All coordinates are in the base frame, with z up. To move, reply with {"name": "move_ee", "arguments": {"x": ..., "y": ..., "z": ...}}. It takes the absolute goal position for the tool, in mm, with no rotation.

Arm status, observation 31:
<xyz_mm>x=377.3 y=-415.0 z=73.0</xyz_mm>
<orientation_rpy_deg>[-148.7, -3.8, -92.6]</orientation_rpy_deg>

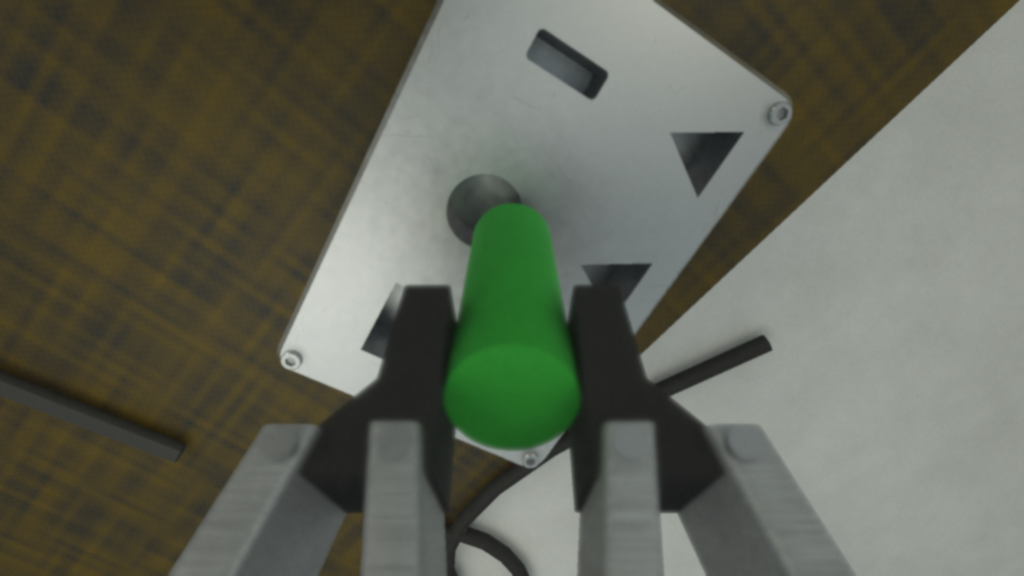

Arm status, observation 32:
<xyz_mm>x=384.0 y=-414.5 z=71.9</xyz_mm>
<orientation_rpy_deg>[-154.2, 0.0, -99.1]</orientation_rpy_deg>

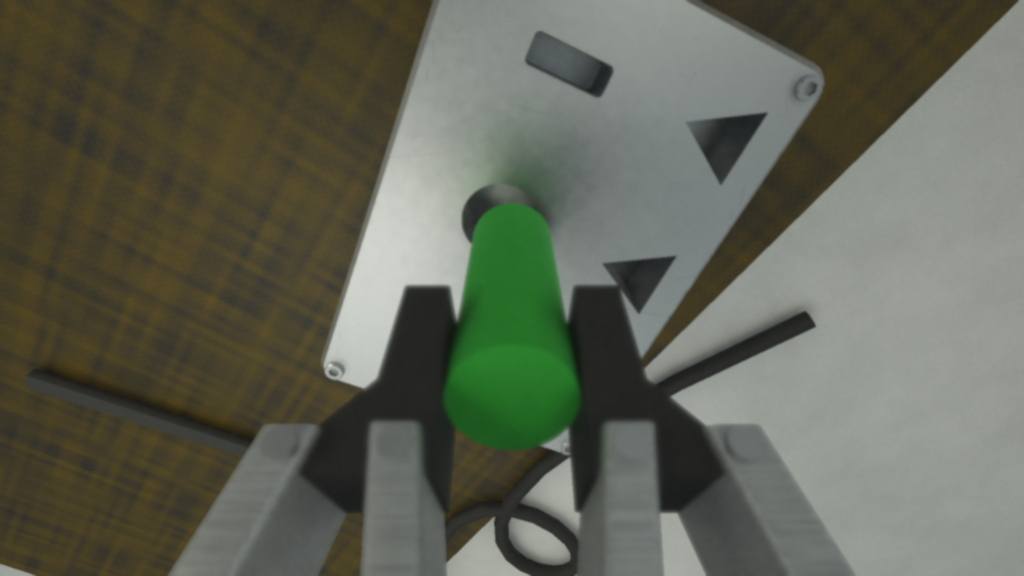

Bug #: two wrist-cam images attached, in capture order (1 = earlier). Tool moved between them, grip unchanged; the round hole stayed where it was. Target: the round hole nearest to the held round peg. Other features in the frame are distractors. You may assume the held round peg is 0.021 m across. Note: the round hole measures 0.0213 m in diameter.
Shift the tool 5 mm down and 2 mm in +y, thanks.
{"name": "move_ee", "arguments": {"x": 384.0, "y": -412.5, "z": 66.9}}
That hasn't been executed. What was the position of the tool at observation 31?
x=377.3 y=-415.0 z=73.0
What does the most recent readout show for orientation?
[-154.2, 0.0, -99.1]
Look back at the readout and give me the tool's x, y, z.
x=384.0 y=-414.5 z=71.9
